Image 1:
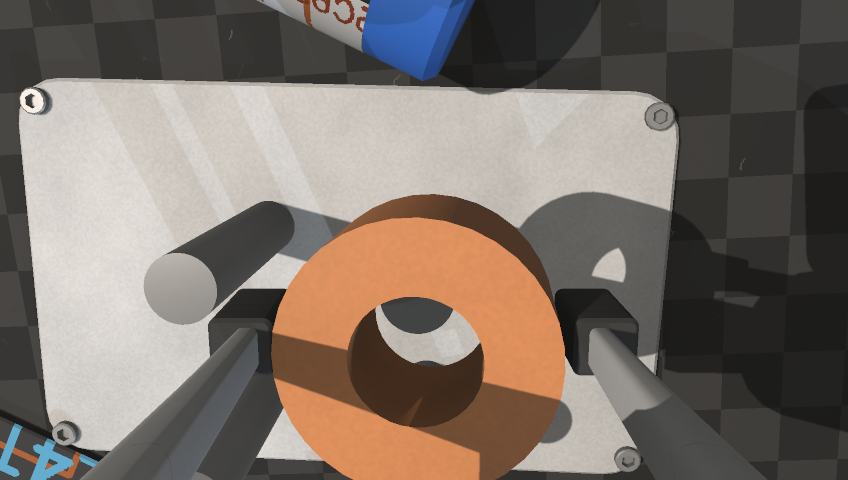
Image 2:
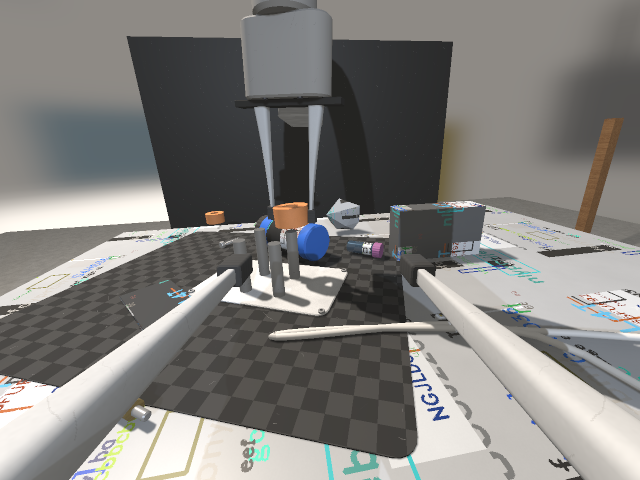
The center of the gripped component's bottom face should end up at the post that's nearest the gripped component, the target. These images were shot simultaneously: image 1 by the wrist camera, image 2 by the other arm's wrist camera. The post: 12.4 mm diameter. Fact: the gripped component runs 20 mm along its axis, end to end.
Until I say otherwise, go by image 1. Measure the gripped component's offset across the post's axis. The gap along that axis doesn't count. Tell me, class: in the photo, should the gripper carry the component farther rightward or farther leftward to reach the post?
It should carry it farther leftward.
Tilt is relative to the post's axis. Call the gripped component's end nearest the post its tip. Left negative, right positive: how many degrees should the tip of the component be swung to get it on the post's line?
-3°
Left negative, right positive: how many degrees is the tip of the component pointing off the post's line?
3°
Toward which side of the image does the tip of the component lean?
Right
